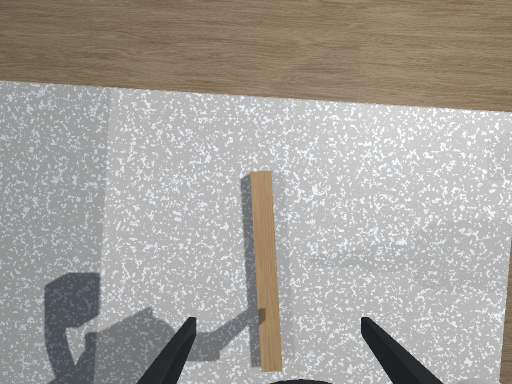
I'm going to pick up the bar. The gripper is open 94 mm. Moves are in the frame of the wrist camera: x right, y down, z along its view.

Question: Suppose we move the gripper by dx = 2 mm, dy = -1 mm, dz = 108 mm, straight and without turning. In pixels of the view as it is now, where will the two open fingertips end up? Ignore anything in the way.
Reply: (225, 261) and (313, 261)

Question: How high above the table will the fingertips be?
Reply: -10 mm

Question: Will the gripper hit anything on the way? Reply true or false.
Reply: true

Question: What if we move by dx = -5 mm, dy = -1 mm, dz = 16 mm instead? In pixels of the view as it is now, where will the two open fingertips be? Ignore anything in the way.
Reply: (196, 309) and (341, 309)
